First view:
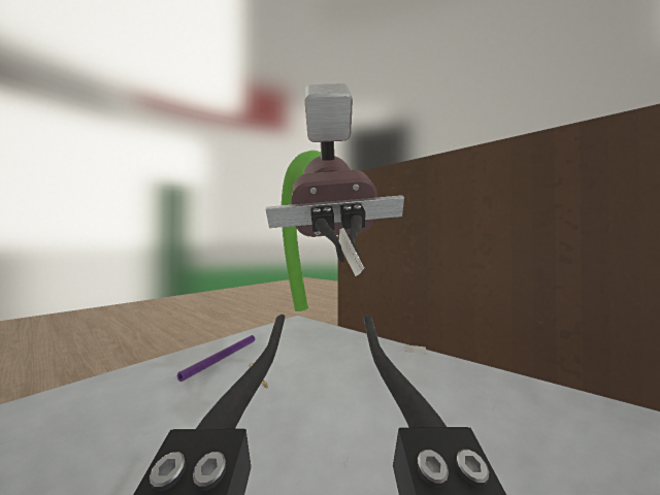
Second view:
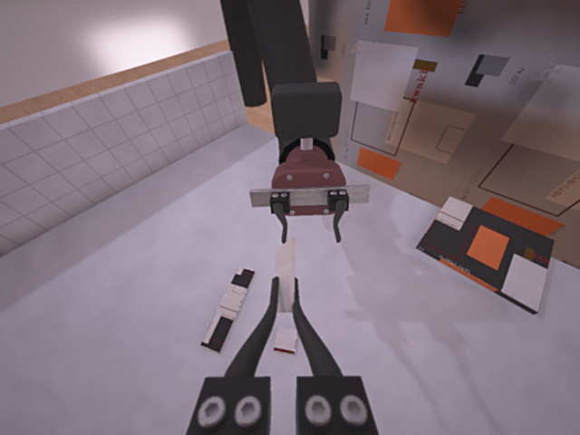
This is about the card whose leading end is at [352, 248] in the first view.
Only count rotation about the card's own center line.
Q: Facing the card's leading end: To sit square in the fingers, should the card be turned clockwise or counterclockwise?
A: clockwise
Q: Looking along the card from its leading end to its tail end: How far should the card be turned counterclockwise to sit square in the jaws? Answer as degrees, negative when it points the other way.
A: -20
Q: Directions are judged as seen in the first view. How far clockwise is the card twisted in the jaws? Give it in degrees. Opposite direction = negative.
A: -20
